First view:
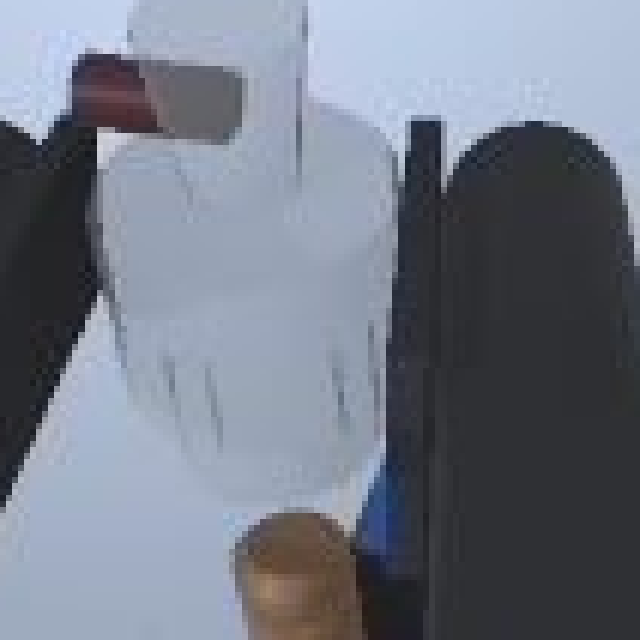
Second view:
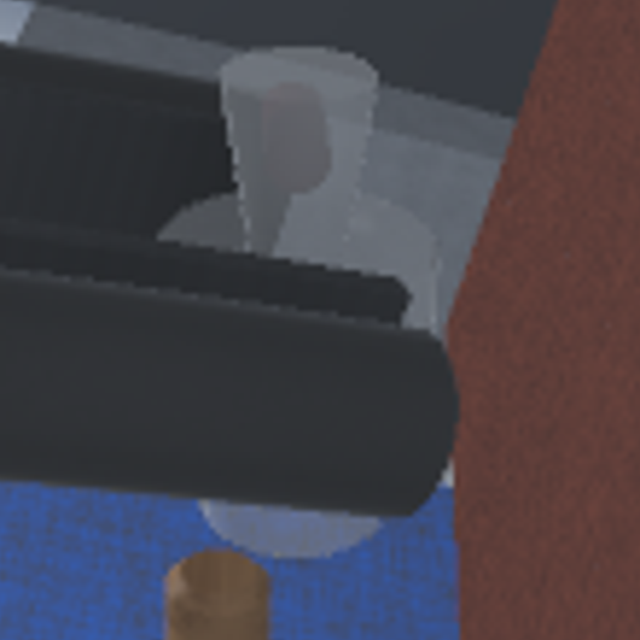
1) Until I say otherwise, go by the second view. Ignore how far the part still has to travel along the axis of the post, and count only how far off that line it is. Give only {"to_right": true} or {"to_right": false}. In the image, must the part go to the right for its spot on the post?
{"to_right": false}
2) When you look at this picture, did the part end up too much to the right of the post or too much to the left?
right
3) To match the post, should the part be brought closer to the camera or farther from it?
Closer
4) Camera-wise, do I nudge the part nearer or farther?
nearer
